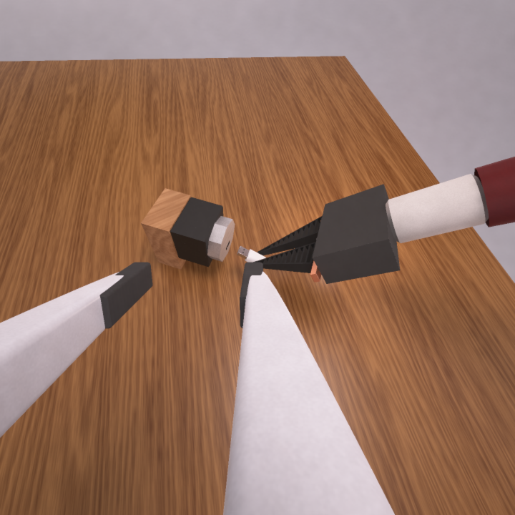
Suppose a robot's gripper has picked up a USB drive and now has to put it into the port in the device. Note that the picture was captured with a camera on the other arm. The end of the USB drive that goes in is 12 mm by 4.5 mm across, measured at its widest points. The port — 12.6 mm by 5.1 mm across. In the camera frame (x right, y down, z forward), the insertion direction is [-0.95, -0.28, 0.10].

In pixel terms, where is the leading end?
(238, 250)
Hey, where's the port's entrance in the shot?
(227, 245)
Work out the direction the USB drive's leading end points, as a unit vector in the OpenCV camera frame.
[-0.87, -0.46, -0.20]
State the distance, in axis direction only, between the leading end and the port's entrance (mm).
16 mm
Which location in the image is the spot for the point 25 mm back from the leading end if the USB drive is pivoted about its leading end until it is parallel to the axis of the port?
(258, 256)
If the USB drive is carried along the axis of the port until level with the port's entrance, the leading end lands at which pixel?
(226, 246)
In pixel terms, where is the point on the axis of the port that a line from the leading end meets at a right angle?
(240, 248)
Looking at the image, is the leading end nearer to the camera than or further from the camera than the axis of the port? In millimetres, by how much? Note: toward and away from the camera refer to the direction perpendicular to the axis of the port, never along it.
Unclear from this view: somewhere between 25 mm nearer and 1 mm nearer. I'd look again from closer, or from another side.
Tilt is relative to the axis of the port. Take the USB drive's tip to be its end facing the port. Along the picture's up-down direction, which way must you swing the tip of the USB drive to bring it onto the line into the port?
Downward
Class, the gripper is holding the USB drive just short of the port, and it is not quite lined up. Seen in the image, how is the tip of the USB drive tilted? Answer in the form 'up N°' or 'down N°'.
up 11°
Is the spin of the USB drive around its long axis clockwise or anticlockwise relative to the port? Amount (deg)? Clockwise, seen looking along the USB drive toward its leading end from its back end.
Can't tell exactly from this view: probably between 49 degrees clockwise and 3 degrees clockwise. A closer look or another angle would help.
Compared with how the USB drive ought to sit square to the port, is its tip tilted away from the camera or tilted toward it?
Toward it
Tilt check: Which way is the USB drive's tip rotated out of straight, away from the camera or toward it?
The tip is rotated 17° toward the camera.
